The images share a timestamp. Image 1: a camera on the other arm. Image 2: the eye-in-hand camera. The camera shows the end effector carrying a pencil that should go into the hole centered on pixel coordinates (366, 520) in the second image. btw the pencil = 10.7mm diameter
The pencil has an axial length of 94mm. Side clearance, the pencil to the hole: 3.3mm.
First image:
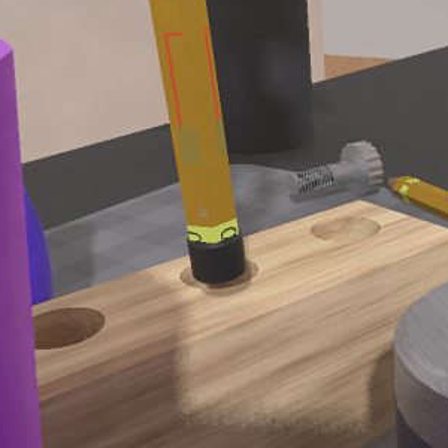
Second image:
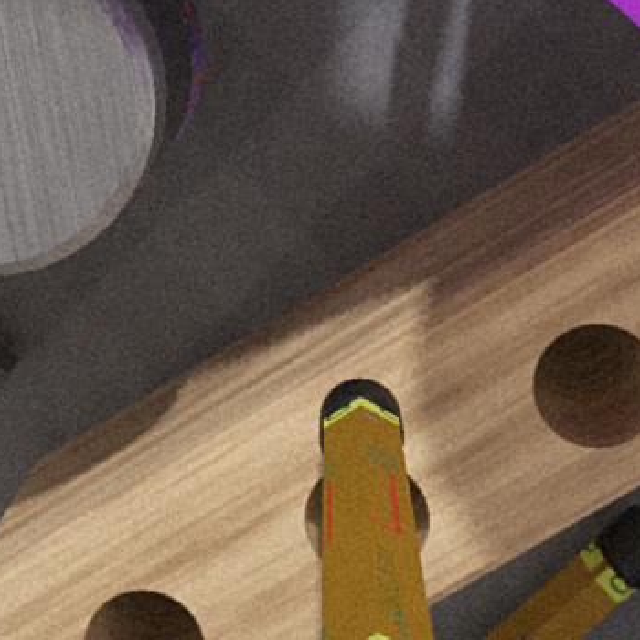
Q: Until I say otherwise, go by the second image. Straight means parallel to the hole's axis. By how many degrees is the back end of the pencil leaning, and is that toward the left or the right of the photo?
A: 2°, toward the right.
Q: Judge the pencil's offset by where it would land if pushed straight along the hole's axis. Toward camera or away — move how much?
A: 17 mm away from the camera.
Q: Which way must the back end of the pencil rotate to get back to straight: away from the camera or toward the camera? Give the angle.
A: Away from the camera, 4°
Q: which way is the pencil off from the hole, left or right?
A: left
